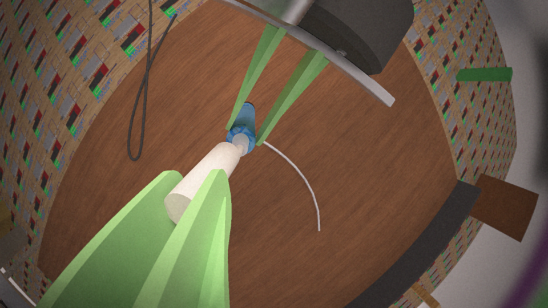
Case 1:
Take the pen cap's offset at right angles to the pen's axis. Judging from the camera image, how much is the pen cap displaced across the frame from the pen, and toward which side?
5.1 mm toward the left
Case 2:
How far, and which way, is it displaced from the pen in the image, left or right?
5.1 mm left
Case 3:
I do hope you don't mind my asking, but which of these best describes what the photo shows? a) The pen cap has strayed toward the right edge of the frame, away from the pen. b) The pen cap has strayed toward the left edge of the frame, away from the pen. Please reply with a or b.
b
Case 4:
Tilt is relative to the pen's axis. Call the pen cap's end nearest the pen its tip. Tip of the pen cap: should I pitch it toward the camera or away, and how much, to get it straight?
Away, 3°
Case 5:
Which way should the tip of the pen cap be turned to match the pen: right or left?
Left
